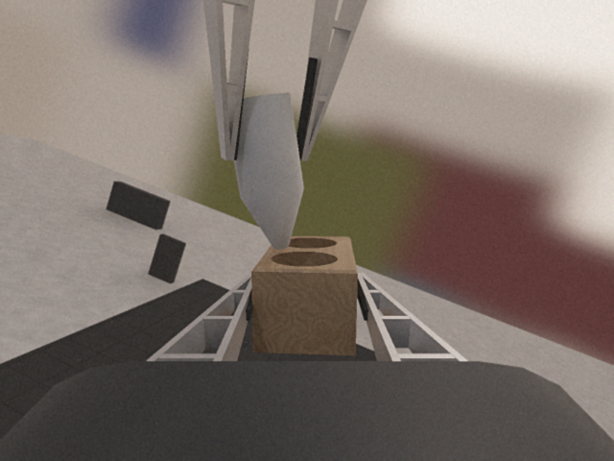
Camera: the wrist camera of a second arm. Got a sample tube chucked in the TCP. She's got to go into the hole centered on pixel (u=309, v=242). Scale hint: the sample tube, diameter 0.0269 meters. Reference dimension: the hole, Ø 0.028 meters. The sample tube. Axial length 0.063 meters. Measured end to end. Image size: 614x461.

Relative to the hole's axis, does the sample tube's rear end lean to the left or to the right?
left

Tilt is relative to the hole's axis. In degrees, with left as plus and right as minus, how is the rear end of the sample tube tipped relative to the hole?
+8°

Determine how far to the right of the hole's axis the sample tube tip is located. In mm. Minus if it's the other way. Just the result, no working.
-13.0

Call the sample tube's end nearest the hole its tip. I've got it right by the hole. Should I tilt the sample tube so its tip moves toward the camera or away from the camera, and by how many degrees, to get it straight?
Tip toward the camera, 5°

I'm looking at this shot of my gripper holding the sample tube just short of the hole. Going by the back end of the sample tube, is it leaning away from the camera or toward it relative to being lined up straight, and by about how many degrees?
Toward the camera, 5°

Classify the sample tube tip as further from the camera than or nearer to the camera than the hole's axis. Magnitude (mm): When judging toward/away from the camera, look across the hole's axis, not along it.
Unclear from this view: probably between 33.0 mm nearer and 22.0 mm nearer. A closer look or another angle would help.
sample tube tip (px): (281, 246)
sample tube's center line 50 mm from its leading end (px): (262, 130)
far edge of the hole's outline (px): (308, 237)
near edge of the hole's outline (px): (309, 248)
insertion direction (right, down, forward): [0.00, 0.99, 0.16]
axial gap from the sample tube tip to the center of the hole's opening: 3.1 mm
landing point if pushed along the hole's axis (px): (281, 253)
